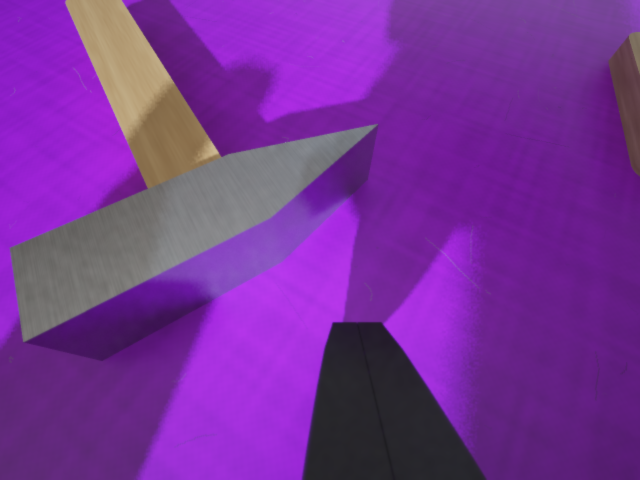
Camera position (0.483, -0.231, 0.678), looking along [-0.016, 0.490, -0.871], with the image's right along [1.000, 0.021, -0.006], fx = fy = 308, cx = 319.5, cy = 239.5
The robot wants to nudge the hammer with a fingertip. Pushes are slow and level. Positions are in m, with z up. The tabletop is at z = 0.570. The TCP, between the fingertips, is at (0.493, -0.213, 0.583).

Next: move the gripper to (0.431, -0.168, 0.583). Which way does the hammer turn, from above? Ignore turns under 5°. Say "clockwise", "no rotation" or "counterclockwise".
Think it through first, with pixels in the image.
The push goes from (355, 343) to (186, 214).
In the image, it goes mostly left.
The center of mass is at (198, 218). Projected to the push's height, it's at (201, 222).
The push's line passes through the center of mass.
Pushing left, through the center of mass, slides it with almost no turn.
Answer: no rotation
